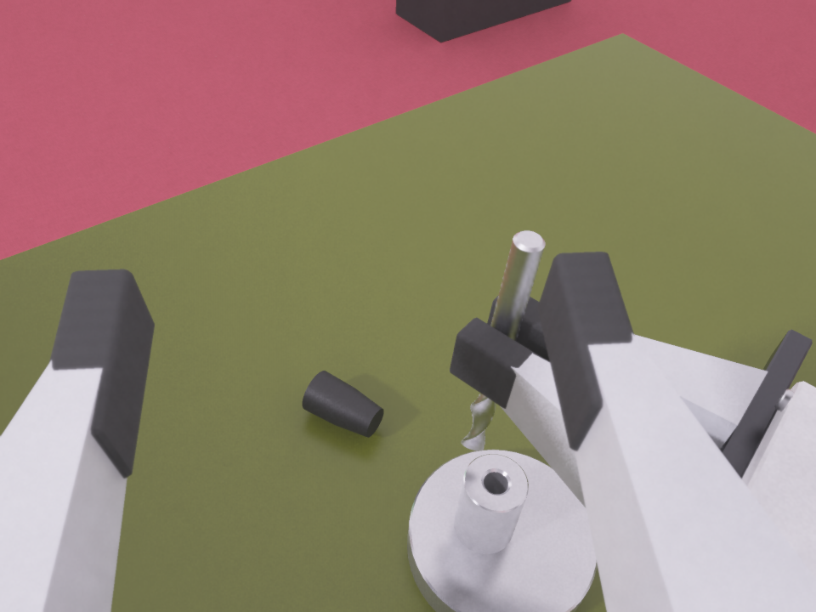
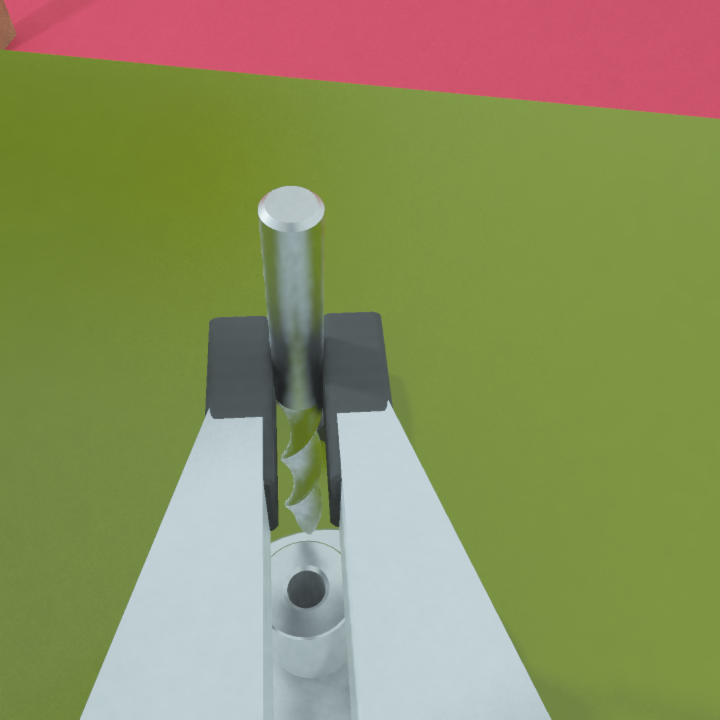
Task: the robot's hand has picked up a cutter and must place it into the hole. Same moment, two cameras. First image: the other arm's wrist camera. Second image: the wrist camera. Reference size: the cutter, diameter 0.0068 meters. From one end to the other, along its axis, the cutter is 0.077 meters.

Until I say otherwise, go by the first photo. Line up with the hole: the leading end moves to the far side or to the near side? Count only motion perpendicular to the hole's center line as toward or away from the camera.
near side

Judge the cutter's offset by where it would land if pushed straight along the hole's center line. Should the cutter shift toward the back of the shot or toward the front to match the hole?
Toward the front

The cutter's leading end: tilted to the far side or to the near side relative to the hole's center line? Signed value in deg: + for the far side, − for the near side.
-1.6

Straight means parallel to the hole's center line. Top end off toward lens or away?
away

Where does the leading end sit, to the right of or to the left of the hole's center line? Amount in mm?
left, 9.2 mm

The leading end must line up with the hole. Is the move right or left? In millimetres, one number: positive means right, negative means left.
9.2
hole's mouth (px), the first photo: (496, 481)
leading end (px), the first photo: (472, 445)
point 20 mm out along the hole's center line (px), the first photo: (507, 444)
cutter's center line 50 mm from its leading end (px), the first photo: (505, 327)
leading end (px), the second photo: (304, 518)
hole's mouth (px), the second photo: (306, 587)
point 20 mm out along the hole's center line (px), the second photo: (299, 545)
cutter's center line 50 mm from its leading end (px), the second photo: (297, 361)
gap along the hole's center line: 8.3 mm
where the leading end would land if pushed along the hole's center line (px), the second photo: (306, 536)
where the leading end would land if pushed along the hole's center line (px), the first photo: (468, 460)
